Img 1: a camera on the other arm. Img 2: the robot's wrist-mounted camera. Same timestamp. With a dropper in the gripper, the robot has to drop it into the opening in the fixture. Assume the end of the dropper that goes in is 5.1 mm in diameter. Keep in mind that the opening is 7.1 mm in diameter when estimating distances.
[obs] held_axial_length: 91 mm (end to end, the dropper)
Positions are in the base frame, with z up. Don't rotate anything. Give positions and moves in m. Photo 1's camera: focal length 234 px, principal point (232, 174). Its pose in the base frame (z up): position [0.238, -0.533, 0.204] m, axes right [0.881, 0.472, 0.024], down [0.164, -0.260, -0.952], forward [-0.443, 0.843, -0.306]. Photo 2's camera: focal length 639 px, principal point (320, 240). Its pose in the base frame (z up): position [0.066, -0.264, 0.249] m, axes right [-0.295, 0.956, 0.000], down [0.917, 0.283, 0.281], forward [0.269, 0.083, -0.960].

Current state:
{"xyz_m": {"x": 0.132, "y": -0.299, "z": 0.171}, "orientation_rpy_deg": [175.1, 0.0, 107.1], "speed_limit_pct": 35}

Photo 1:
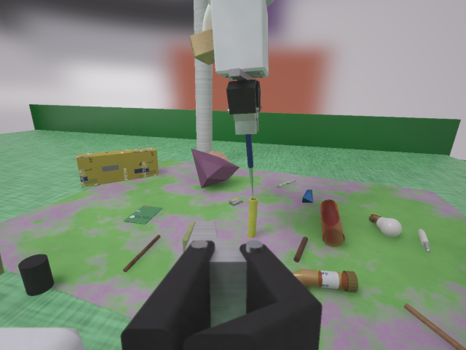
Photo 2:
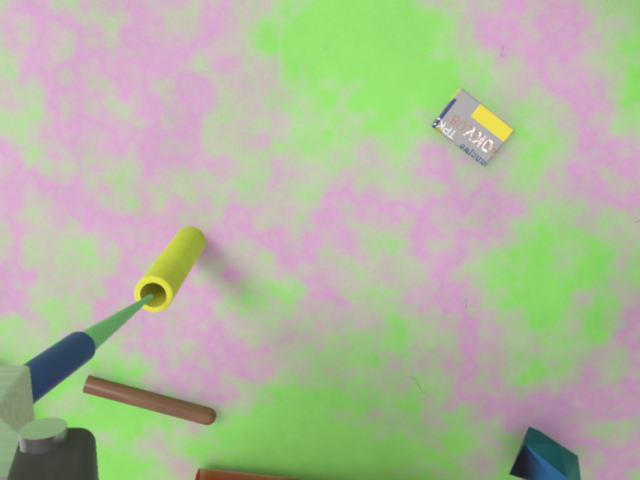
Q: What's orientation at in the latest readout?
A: [175.1, 0.0, 107.1]

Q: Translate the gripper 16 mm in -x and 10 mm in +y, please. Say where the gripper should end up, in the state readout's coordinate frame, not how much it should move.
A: {"x": 0.116, "y": -0.289, "z": 0.171}

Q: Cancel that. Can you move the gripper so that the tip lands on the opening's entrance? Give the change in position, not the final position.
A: {"x": 0.001, "y": 0.000, "z": -0.003}
